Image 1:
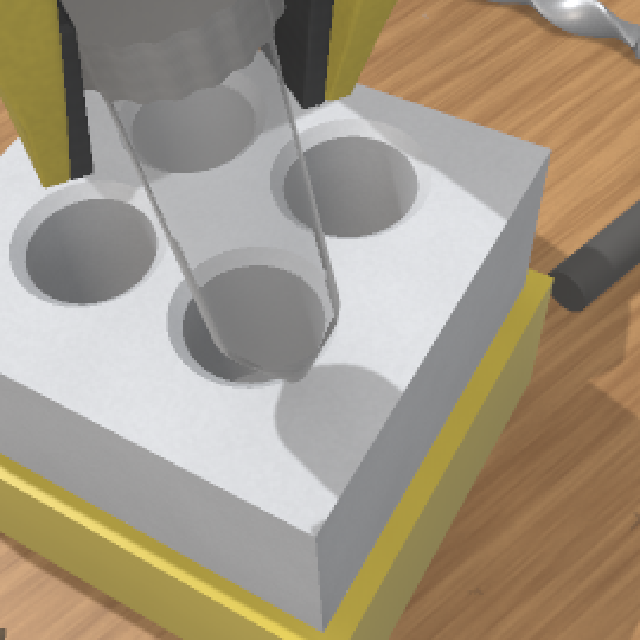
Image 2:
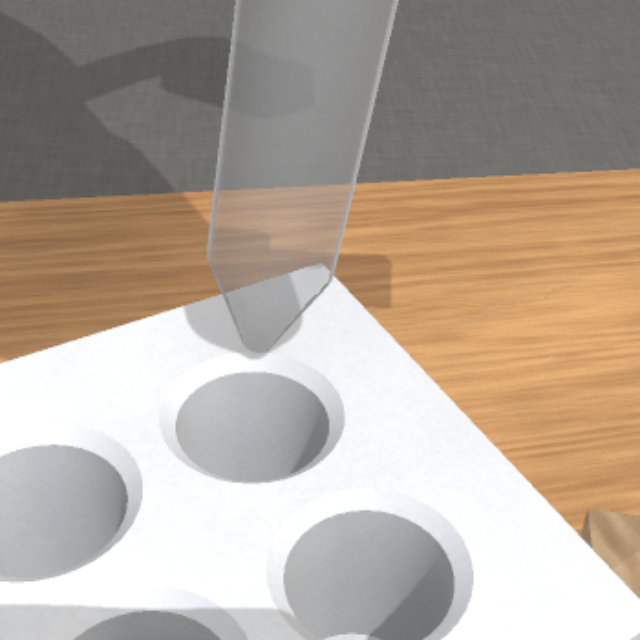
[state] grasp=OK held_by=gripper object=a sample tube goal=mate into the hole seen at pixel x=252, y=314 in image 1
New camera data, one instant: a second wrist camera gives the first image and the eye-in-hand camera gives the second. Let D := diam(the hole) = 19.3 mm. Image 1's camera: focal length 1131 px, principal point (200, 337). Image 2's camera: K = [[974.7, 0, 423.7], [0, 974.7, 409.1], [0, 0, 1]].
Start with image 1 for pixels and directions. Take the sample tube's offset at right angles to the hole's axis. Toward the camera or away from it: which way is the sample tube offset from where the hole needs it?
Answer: Toward

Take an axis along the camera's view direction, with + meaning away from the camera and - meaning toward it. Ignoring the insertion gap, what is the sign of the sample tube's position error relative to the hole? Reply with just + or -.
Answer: -

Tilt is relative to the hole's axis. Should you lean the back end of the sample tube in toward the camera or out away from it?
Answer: away

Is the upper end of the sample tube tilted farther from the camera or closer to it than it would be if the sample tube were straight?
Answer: closer

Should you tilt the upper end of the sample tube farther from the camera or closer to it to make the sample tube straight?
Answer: farther

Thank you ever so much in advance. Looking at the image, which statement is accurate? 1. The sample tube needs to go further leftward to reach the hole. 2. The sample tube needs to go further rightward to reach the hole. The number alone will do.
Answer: 1

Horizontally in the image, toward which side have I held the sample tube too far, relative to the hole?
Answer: The right.

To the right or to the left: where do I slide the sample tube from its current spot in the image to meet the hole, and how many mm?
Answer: To the left, 4 mm

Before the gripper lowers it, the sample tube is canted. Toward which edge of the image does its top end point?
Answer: Left

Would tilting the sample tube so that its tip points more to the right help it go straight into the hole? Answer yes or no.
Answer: no
